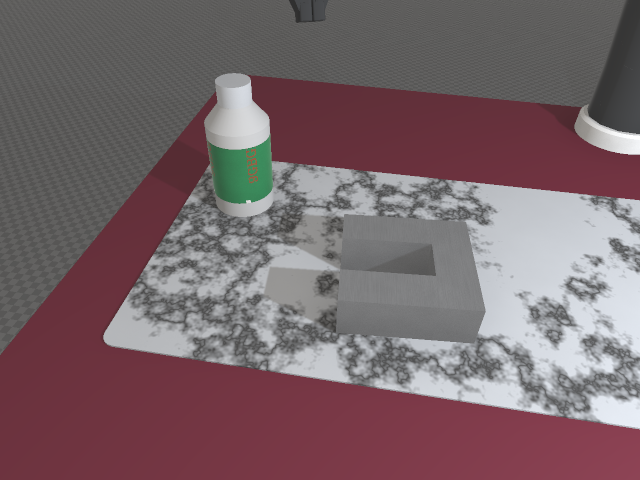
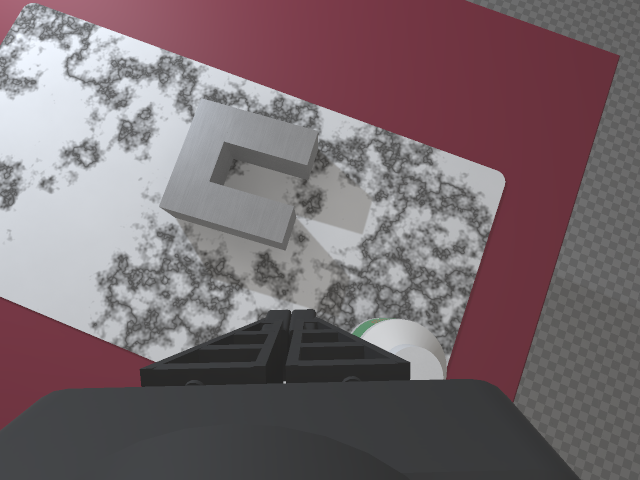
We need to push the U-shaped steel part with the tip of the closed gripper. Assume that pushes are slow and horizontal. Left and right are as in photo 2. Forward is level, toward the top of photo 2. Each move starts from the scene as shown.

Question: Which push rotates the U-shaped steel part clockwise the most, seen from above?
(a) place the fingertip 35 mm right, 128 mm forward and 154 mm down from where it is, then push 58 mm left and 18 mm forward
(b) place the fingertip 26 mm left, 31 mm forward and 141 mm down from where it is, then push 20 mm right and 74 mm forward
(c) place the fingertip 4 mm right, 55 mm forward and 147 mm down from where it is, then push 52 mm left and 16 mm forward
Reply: (c)

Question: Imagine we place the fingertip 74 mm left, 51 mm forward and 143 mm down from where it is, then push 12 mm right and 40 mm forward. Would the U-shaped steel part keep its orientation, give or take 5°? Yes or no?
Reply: Yes

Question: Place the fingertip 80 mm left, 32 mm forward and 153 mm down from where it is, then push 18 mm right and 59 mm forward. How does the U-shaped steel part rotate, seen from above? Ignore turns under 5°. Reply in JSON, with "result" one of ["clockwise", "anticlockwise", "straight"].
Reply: {"result": "straight"}

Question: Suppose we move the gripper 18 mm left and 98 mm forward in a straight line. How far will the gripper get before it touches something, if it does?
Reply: All the way

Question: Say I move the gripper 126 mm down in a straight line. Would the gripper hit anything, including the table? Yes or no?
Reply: Yes
